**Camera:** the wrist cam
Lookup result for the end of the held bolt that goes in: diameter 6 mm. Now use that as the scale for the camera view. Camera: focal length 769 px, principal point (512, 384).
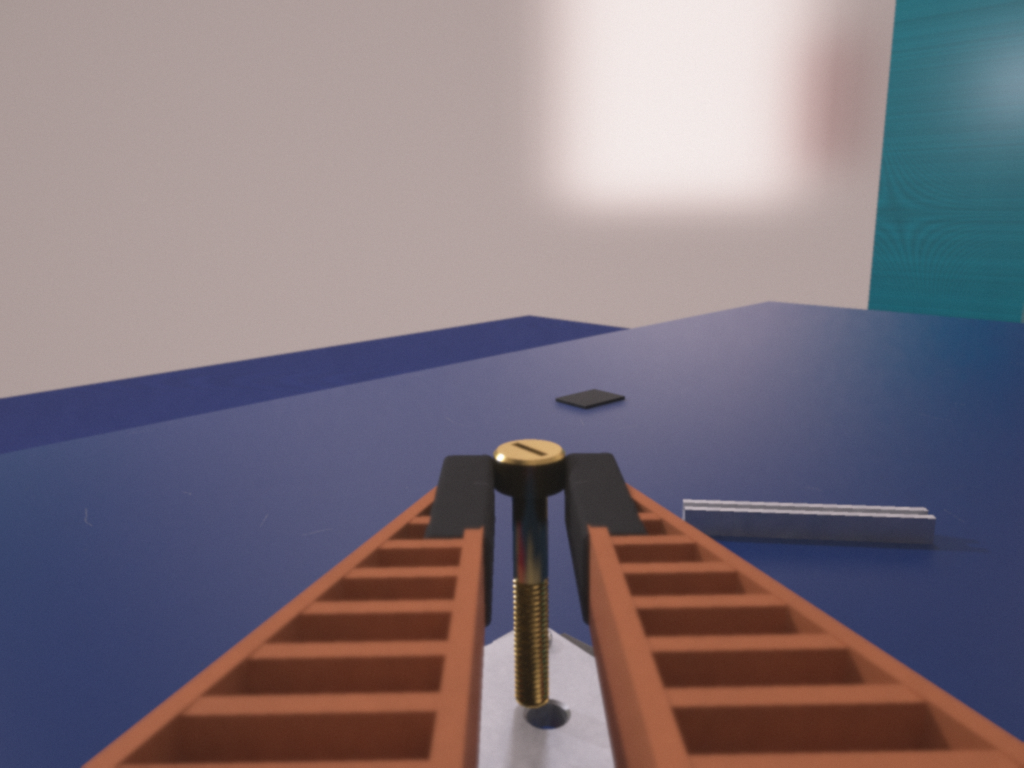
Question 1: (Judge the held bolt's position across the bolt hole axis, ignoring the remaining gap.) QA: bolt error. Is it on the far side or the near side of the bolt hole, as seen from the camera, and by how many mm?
Far side, 1.7 mm

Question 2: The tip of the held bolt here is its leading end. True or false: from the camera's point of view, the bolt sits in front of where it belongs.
False

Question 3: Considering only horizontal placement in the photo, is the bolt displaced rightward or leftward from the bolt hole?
It's displaced leftward.

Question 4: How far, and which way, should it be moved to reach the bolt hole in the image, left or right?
2.5 mm right

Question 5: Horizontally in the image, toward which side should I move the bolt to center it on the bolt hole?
The right.
